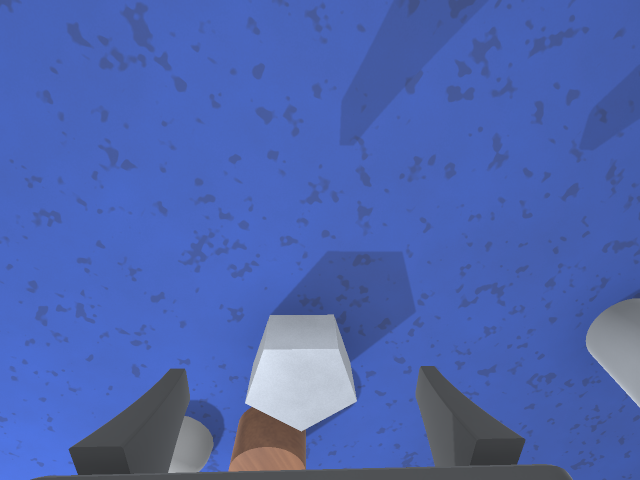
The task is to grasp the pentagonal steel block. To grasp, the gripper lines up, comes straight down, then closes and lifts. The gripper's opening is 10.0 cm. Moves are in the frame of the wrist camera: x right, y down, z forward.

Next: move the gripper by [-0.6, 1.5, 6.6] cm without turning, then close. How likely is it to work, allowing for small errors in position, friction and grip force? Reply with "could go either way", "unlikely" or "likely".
likely
